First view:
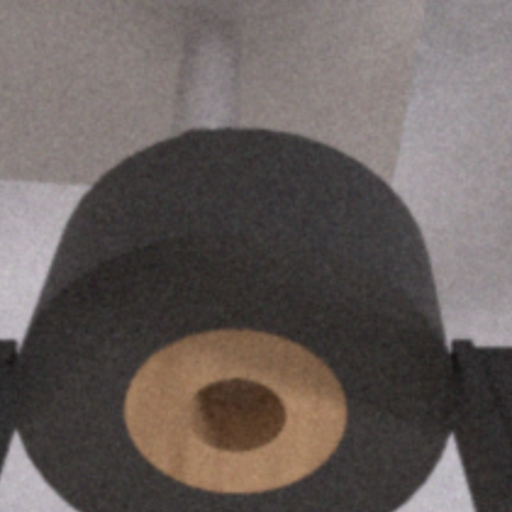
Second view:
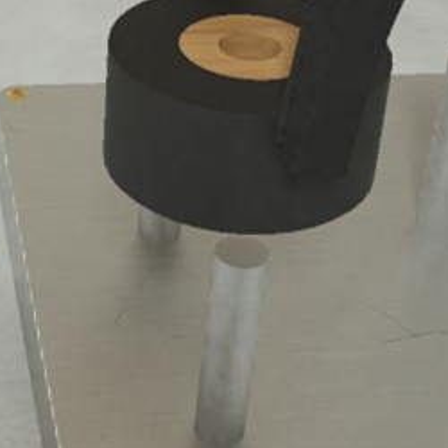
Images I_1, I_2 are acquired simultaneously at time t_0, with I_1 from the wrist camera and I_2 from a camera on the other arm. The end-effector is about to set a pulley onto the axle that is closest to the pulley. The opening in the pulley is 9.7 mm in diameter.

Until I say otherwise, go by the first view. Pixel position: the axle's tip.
[202, 159]

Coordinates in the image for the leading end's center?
[245, 289]

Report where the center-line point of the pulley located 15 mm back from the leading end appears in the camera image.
[239, 378]

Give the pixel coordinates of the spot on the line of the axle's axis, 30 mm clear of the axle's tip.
[190, 299]

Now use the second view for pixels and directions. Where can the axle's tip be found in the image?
[242, 252]

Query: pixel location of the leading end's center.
[238, 163]

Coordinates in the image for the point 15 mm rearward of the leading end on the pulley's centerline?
[247, 78]

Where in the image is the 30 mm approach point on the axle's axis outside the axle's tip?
[261, 98]

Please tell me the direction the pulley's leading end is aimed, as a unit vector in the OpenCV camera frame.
[-0.05, 0.81, 0.58]

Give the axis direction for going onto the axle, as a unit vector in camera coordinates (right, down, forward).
[-0.07, 0.79, 0.61]

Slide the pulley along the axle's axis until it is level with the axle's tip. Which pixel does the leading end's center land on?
[224, 274]

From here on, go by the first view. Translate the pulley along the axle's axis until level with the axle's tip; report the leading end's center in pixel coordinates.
[246, 191]

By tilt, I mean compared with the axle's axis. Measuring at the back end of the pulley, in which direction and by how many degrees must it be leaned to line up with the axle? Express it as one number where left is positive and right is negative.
-2°

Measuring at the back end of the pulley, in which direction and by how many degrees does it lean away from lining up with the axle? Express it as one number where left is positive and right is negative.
+2°

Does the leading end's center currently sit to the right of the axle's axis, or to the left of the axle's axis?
Right

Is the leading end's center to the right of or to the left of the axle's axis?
Right

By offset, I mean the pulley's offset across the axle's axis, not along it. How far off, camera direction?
4.5 mm too far from the camera.
